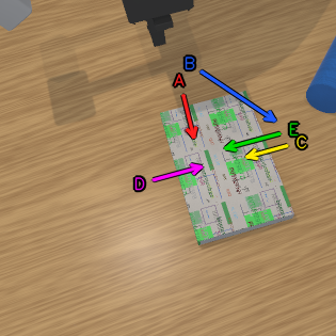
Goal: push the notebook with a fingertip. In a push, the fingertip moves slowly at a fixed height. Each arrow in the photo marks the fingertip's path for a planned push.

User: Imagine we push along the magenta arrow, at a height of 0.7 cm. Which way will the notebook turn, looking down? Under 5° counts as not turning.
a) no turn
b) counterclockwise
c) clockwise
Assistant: a
